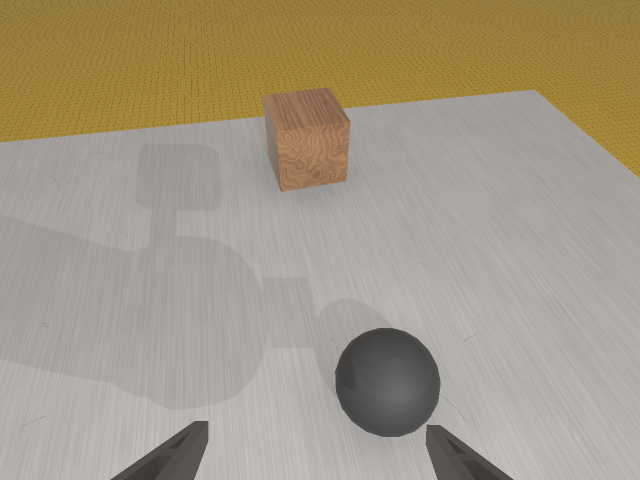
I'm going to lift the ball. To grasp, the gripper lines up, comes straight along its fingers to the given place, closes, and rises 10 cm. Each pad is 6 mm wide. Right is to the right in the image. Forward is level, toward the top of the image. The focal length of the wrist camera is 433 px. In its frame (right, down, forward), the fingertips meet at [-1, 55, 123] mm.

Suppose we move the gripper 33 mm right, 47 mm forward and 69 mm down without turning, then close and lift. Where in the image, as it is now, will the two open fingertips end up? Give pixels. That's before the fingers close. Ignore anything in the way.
[320, 386] and [451, 388]

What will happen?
It's held firmly, and lifts cleanly.

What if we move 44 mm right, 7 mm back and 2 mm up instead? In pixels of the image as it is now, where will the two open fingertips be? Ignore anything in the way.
[365, 454] and [593, 458]

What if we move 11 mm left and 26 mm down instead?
[189, 461] and [378, 464]

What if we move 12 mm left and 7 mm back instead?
[161, 455] and [388, 459]
